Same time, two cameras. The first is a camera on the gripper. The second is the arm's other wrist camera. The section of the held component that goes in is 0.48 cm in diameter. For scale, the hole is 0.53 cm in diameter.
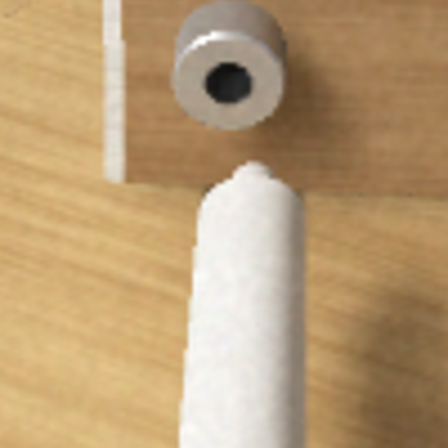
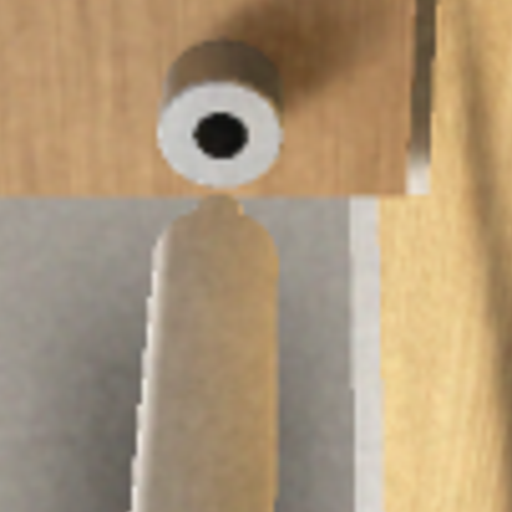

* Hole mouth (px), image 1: x=228, y=84
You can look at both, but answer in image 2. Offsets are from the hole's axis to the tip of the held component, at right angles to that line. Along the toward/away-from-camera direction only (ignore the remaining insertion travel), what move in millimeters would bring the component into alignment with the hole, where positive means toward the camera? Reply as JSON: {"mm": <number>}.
{"mm": -3.5}
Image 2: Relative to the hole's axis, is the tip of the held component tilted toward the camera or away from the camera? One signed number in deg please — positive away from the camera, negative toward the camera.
0
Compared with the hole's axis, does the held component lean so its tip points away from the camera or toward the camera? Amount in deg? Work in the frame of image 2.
0°
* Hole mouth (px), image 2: x=221, y=135
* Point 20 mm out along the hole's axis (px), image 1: x=222, y=180
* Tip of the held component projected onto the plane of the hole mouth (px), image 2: x=224, y=106
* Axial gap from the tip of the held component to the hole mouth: 19.5 mm
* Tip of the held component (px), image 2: x=218, y=214
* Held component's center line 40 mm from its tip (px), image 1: x=243, y=430
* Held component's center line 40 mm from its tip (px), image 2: x=203, y=499
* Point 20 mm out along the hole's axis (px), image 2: x=215, y=247
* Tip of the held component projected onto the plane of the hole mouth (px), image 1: x=258, y=88
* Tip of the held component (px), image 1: x=254, y=181
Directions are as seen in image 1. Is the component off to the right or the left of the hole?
It's off to the right.
